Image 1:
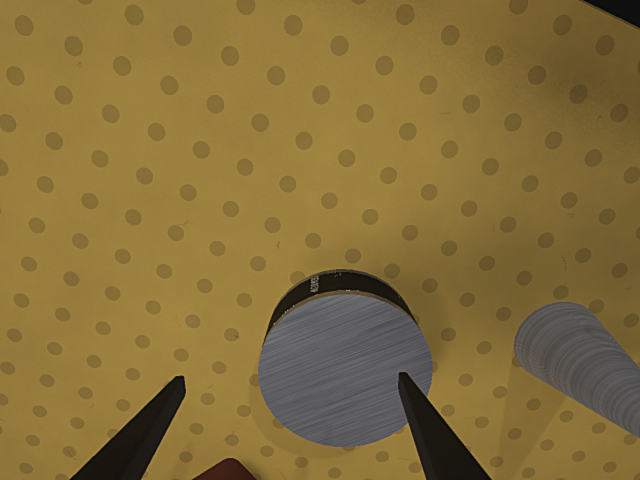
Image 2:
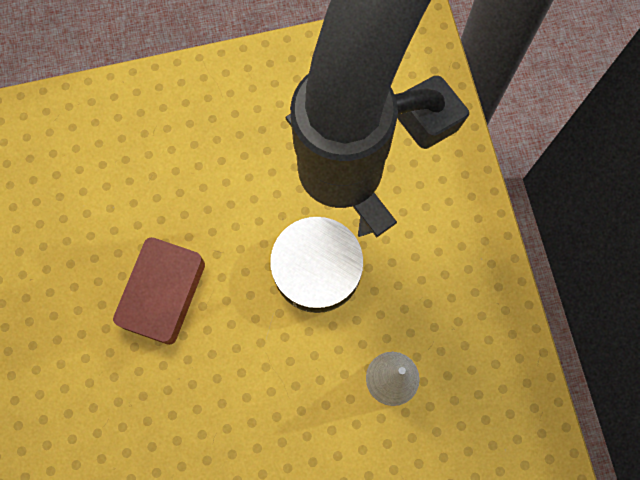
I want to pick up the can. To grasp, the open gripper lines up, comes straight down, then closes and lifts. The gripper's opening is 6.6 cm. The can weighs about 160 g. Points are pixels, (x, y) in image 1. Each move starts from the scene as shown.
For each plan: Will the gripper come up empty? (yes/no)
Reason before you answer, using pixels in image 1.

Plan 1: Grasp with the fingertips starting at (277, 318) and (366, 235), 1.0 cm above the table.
Way in: a finger hits the can at (267, 340).
Answer: yes

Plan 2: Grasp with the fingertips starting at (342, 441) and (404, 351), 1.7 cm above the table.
Way in: a finger hits the can at (407, 369).
Answer: yes
